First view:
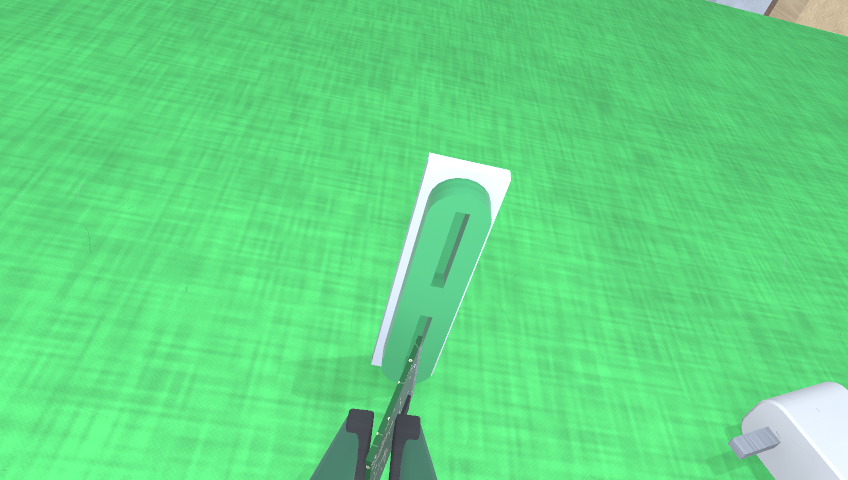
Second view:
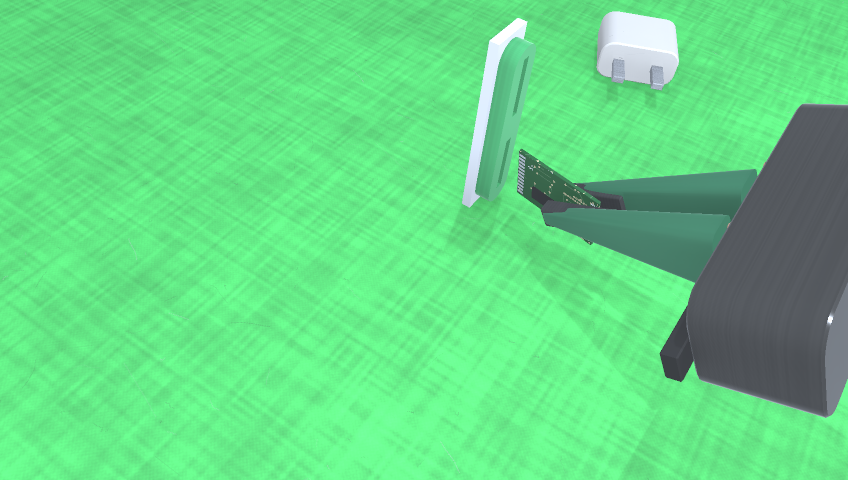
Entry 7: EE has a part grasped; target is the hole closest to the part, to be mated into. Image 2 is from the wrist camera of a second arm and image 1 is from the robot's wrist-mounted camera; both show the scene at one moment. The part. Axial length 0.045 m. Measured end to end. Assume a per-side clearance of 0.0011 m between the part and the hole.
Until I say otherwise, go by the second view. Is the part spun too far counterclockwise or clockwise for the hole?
Counterclockwise
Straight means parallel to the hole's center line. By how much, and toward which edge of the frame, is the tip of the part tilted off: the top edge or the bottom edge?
7° toward the top edge
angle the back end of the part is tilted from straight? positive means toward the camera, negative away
+13°
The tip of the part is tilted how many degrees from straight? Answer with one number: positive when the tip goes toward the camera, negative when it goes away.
-13°
